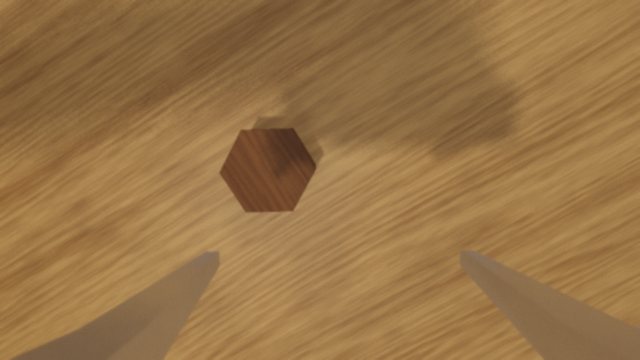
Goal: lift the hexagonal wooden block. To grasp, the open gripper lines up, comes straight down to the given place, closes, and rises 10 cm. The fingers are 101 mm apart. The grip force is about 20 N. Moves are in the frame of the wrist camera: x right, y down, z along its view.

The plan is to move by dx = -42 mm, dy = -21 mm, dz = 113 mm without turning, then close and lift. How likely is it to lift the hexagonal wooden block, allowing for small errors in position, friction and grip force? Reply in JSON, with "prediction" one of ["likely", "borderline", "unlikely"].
{"prediction": "borderline"}

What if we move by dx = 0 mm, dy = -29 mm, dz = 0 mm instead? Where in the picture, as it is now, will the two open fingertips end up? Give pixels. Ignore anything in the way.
(219, 188) and (460, 188)

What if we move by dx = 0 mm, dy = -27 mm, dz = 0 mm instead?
(219, 192) and (460, 192)

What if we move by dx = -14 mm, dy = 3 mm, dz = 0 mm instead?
(185, 265) and (426, 264)

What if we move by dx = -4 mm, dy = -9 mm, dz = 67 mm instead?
(246, 217) and (407, 216)

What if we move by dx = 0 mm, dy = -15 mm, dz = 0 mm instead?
(219, 222) and (460, 221)

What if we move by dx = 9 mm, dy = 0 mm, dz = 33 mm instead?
(255, 242) and (449, 242)

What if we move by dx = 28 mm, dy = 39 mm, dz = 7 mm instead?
(287, 343) and (516, 342)

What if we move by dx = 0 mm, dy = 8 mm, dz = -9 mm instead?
(212, 284) and (469, 283)
